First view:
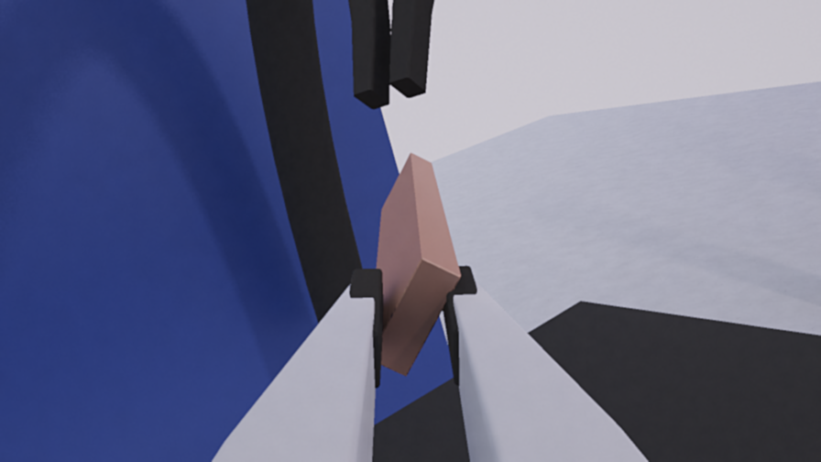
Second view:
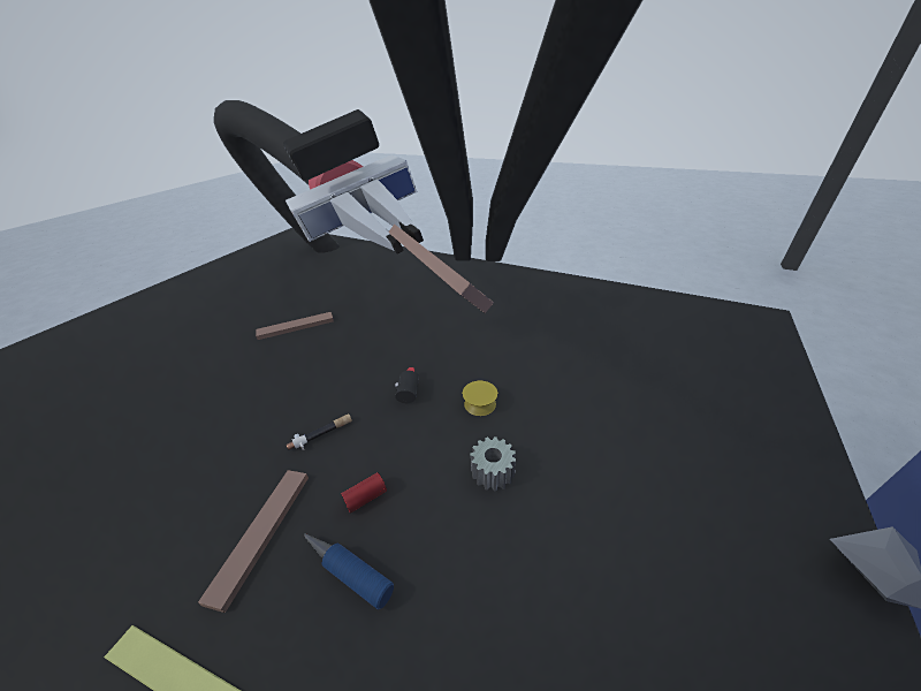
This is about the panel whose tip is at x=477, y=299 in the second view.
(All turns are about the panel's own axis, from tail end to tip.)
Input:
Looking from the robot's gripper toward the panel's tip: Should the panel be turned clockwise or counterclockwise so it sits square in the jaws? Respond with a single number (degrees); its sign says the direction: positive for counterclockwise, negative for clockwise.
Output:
28
